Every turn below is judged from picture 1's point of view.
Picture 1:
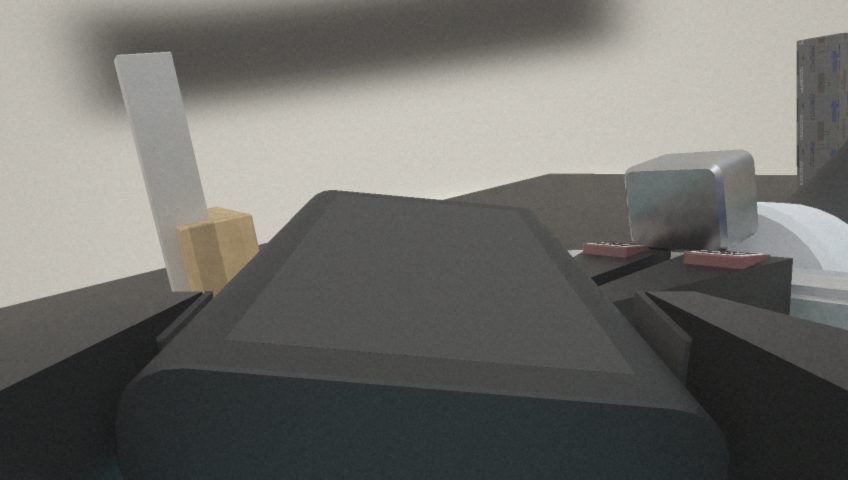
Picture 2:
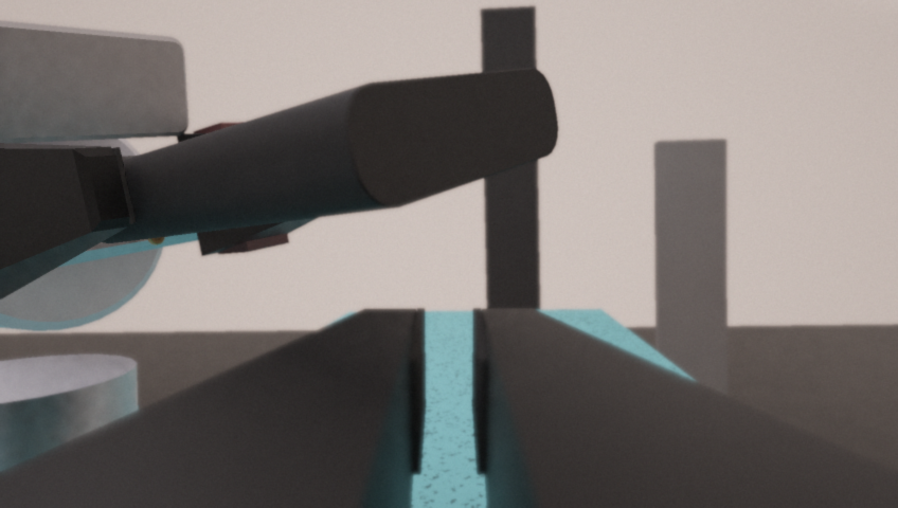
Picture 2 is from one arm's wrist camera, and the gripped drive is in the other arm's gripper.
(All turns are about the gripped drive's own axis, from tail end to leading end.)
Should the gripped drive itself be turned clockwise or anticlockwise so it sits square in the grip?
Anticlockwise
